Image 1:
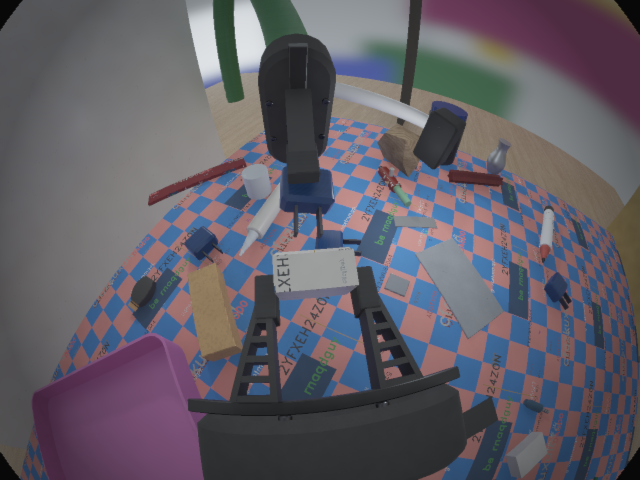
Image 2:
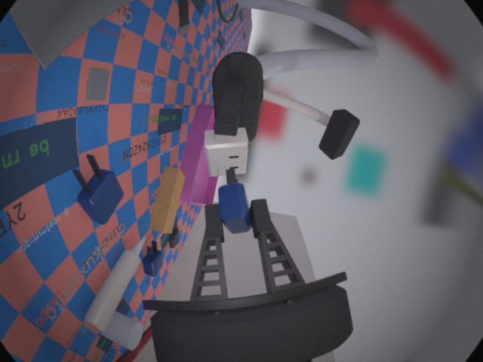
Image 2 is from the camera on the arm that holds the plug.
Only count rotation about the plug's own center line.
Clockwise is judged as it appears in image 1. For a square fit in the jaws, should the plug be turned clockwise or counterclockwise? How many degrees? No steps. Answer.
11.0° counterclockwise
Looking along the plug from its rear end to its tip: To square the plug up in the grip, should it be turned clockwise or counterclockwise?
clockwise
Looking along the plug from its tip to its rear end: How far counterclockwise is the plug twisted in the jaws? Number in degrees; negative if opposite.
-11.0
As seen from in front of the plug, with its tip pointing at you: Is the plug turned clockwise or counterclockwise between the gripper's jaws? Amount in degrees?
11.0° clockwise
